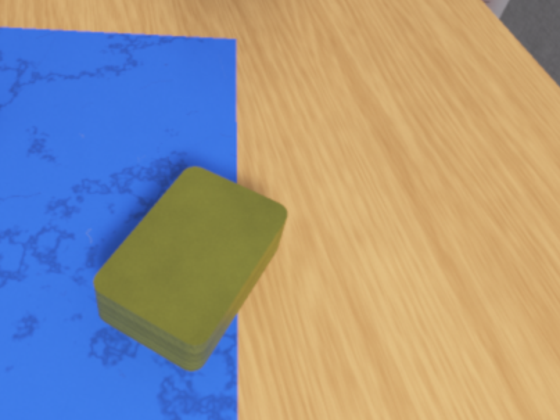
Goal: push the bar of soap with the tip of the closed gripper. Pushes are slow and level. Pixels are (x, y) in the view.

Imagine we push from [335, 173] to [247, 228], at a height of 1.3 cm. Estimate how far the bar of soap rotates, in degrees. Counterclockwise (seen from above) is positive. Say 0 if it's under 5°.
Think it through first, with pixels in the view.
In the view, it goes mostly left.
The center of mass is at [193, 261].
The push's line passes through the center of mass.
Pushing left, through the center of mass, slides it with almost no turn.
Answer: 0
